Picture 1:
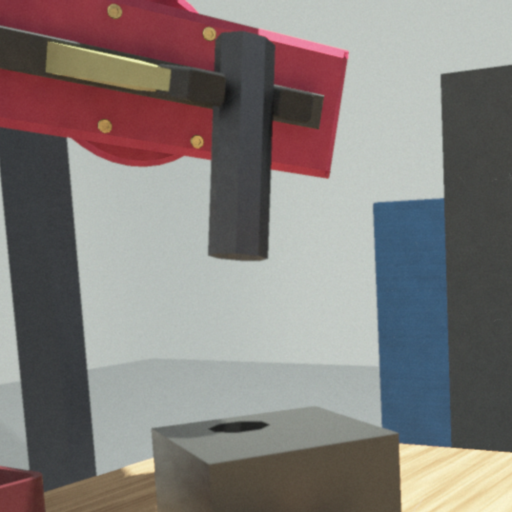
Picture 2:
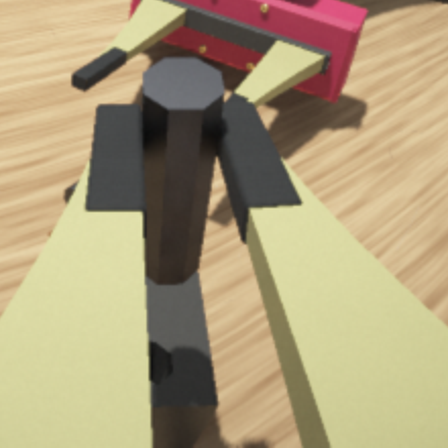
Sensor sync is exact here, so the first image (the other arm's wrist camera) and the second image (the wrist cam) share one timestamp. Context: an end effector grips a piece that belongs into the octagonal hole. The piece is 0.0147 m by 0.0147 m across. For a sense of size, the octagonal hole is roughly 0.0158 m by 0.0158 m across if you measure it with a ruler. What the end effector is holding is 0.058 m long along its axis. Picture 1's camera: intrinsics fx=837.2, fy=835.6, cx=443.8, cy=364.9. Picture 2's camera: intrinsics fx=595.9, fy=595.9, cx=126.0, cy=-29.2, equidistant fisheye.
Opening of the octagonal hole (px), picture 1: (239, 426)
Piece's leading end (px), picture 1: (238, 257)
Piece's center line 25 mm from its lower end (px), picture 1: (241, 164)
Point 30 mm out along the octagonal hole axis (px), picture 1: (232, 319)
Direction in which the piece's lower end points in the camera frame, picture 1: [-0.03, 1.00, -0.01]
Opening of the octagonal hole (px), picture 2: (146, 362)
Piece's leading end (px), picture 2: (168, 260)
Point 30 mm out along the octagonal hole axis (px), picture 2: (163, 310)
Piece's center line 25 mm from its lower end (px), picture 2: (174, 197)
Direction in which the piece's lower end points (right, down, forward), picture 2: [0.00, 0.88, 0.48]
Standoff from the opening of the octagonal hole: 47 mm
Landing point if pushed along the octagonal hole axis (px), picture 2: (141, 351)
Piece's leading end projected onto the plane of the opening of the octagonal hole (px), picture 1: (248, 428)
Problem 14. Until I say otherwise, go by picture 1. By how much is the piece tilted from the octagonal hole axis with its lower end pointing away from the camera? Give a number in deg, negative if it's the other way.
-7
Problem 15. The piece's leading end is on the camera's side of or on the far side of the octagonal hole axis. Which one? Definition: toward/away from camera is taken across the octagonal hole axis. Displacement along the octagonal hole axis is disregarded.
Camera's side
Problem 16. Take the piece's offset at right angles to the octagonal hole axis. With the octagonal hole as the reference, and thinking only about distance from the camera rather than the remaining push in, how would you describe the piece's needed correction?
Further from the camera
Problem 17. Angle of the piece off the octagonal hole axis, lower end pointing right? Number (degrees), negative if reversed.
-5
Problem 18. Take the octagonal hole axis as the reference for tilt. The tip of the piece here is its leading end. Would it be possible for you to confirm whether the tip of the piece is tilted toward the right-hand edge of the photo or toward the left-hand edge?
It is tilted toward the left-hand edge.
